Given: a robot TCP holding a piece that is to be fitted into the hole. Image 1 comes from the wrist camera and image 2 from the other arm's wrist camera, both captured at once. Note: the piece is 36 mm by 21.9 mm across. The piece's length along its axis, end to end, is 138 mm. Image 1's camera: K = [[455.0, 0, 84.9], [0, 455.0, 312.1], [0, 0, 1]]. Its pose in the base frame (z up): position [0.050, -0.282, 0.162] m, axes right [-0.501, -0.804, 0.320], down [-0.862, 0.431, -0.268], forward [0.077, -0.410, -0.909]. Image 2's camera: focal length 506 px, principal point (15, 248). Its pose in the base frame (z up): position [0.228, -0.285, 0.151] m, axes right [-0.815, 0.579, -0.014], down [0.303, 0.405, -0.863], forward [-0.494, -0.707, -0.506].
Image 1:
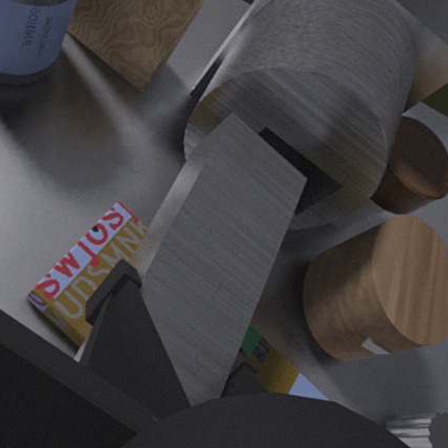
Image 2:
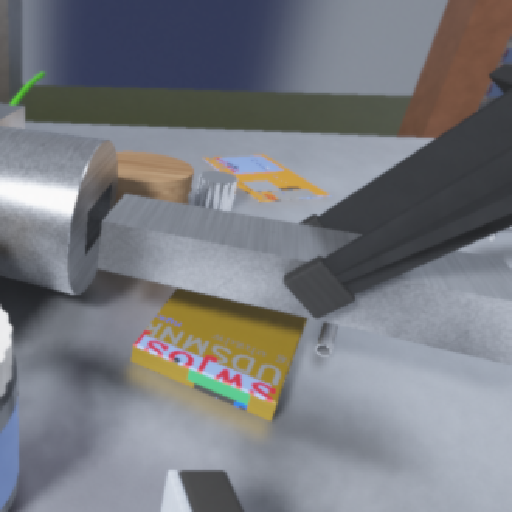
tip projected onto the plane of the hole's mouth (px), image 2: (88, 224)
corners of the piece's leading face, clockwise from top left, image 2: (125, 193), (120, 236), (97, 268), (102, 221)
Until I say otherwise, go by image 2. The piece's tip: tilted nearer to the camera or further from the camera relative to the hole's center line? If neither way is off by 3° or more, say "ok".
ok
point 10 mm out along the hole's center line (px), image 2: (119, 221)
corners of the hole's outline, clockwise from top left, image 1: (227, 162), (266, 126), (343, 186), (297, 215)
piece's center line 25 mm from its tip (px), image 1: (225, 210)
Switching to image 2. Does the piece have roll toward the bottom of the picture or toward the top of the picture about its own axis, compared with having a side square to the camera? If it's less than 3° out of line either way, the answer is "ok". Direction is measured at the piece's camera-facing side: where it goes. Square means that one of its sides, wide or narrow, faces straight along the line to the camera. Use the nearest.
down
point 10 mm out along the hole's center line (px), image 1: (275, 191)
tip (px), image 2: (111, 229)
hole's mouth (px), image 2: (99, 217)
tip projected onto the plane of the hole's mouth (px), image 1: (257, 143)
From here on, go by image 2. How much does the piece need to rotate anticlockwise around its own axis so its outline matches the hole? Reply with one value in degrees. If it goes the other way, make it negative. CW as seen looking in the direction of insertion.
4
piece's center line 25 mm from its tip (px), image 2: (169, 241)
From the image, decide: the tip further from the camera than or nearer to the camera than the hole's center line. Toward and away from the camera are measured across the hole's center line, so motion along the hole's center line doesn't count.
nearer
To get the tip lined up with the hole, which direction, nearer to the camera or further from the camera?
further
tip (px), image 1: (248, 162)
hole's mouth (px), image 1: (282, 174)
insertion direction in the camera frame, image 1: [0.46, -0.79, 0.40]
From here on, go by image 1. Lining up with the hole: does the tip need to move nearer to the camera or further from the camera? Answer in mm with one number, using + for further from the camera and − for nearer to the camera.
9.5
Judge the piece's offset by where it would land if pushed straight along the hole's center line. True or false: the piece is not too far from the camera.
True
